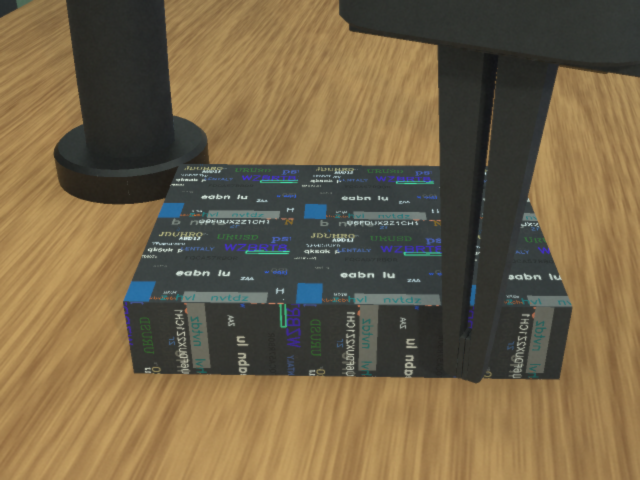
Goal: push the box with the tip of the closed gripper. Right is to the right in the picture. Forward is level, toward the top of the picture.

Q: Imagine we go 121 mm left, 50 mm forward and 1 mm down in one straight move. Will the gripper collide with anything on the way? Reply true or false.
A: true
